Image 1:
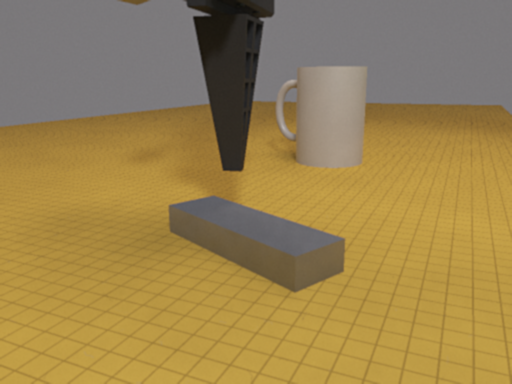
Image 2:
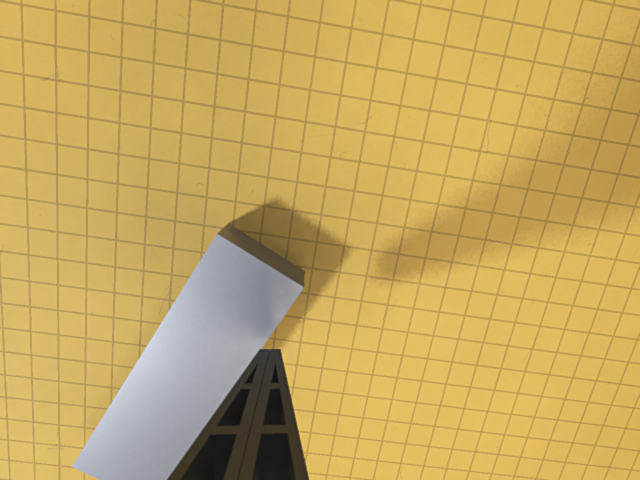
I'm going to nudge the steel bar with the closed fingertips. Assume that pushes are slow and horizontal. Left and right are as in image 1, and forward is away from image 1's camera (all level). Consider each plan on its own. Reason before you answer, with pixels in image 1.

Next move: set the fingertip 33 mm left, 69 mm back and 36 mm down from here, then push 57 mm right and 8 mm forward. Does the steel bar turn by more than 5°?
Center of mass: [246, 234]
Path: [168, 260] to [271, 253]
Looking along the push, its line passes 20 mm right of the center of mass.
Pushing on the right turns it counterclockwise.
Answer: Yes

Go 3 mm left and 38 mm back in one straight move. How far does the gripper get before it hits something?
Path of the gripper's tip: [233, 170] to [225, 182]
Height above the table: 41 mm to 41 mm
Nothing is in the way.
Answer: All the way

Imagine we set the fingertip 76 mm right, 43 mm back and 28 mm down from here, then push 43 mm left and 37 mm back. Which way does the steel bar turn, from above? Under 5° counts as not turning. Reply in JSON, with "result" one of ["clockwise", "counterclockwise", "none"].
Center of mass: [246, 234]
Path: [355, 228] to [288, 251]
Looking along the push, its line passes 43 mm left of the center of mass.
Pushing on the left turns it clockwise.
Answer: {"result": "clockwise"}

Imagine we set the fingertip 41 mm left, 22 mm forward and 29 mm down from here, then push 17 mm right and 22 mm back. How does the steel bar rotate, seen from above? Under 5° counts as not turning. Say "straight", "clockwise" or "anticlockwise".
Center of mass: [246, 234]
Path: [180, 202] to [199, 211]
The line of the push goes through the center of mass.
That leaves almost no lever to turn it.
Answer: straight

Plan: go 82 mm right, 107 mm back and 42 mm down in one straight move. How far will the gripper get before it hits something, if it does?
Path of the gripper's tip: [233, 170] to [396, 300]
Height above the table: 41 mm to -1 mm
After 74 mm, a finger hits the steel bar at [314, 229].
Answer: About 74 mm

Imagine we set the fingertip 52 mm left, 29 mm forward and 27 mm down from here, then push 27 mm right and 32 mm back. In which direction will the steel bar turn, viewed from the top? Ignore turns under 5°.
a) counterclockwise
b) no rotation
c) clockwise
Center of mass: [246, 234]
Path: [167, 197] to [198, 209]
The line of the push goes through the center of mass.
That leaves almost no lever to turn it.
Answer: b

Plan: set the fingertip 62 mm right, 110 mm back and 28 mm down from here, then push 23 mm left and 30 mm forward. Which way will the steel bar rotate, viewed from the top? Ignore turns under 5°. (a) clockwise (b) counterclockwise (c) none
Center of mass: [246, 234]
Path: [356, 277] to [300, 253]
The line of the push goes through the center of mass.
That leaves almost no lever to turn it.
Answer: c

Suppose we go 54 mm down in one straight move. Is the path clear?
Path of the gripper's tip: [233, 170] to [234, 244]
Height above the table: 41 mm to -13 mm
After 22 mm, a finger hits the steel bar at [230, 200].
Answer: No.
